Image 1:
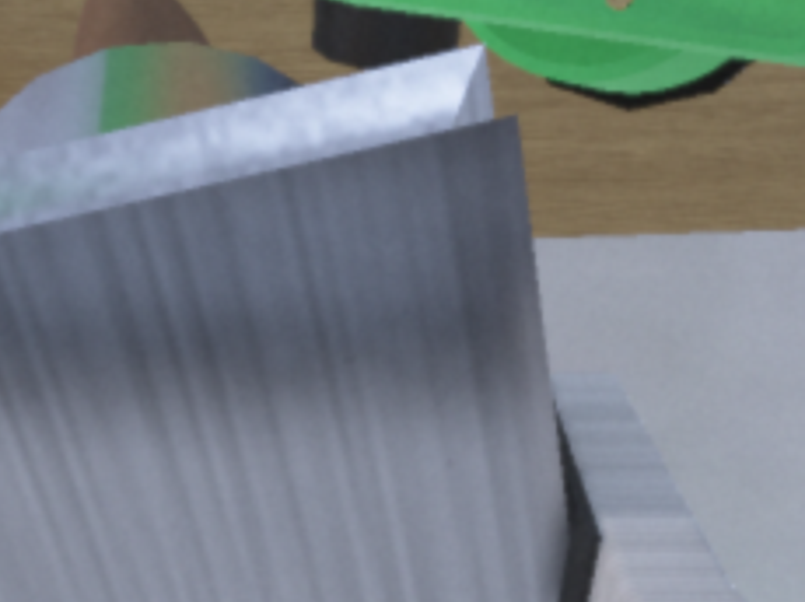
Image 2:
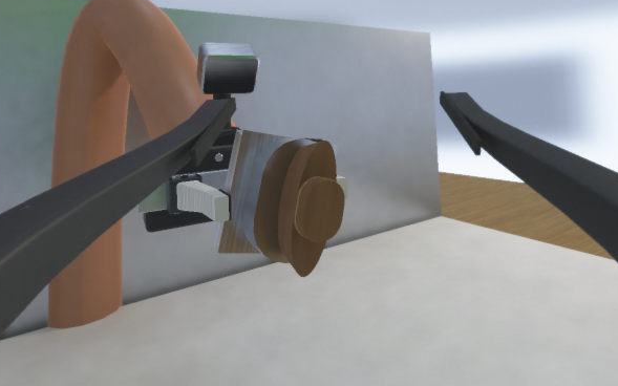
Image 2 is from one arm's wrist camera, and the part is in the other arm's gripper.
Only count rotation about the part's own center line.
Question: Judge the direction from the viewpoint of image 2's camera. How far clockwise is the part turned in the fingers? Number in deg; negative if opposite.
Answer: 14

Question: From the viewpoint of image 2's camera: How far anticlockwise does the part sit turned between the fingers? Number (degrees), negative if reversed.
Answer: -14
